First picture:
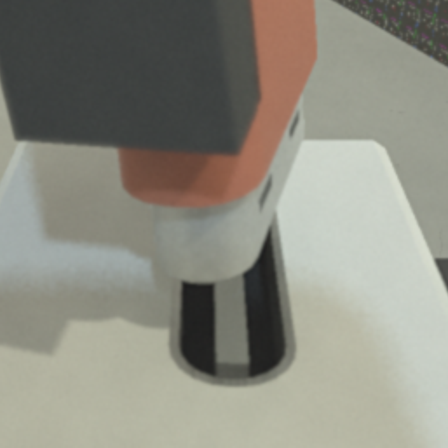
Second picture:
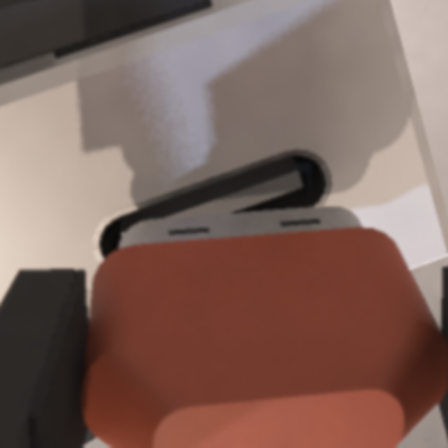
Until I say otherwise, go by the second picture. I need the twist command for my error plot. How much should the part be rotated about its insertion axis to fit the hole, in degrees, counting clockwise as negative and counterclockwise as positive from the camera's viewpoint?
16°
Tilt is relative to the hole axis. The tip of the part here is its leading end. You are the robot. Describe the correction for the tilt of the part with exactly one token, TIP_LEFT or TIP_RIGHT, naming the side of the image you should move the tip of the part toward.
TIP_LEFT
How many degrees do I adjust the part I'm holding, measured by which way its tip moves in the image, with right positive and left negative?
-2°
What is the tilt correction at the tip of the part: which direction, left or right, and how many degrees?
Left, 2°
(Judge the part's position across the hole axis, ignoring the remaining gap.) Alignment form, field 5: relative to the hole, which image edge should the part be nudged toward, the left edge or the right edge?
Left edge
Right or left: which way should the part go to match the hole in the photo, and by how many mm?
Left, 2.4 mm
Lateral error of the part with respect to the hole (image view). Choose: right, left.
Right
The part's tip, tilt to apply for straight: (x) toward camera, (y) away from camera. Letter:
x
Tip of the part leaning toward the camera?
No
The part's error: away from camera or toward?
Away from the camera.
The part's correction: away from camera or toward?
Toward the camera.
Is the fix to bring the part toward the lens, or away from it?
Toward the lens, 0.6 mm.
